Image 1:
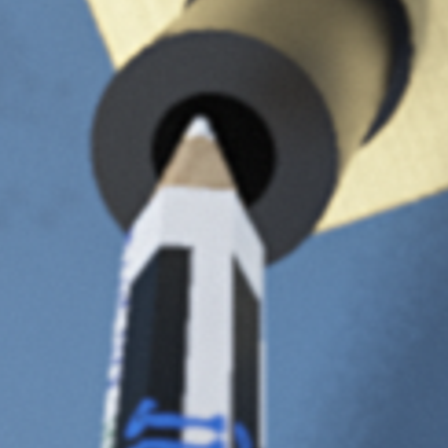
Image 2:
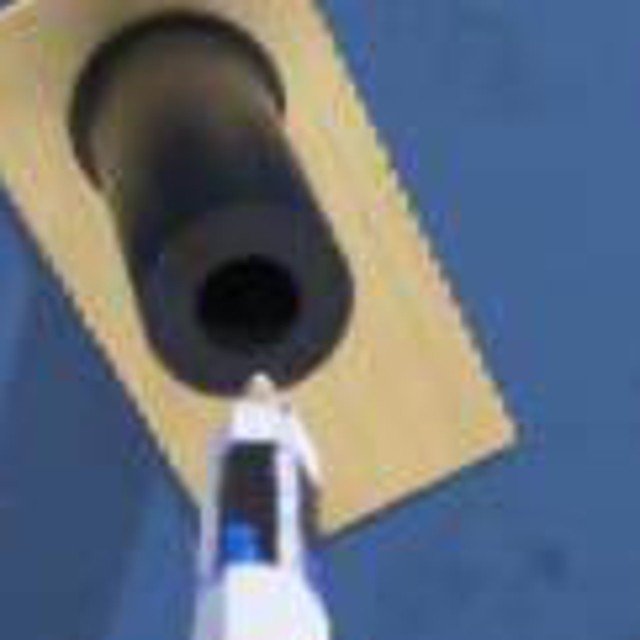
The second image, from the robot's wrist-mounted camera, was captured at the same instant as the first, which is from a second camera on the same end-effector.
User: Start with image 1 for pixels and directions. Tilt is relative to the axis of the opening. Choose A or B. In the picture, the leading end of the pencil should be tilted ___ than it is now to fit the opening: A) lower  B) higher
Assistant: A

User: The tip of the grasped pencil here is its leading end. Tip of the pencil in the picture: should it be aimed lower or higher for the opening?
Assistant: lower

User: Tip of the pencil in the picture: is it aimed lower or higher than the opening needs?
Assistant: higher

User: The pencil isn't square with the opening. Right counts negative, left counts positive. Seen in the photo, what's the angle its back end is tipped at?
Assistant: -9°

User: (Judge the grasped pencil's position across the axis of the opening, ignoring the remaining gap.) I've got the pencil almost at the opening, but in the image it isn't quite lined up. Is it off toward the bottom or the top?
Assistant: top

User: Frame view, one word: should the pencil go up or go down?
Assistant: down

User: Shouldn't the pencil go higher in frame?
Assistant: No
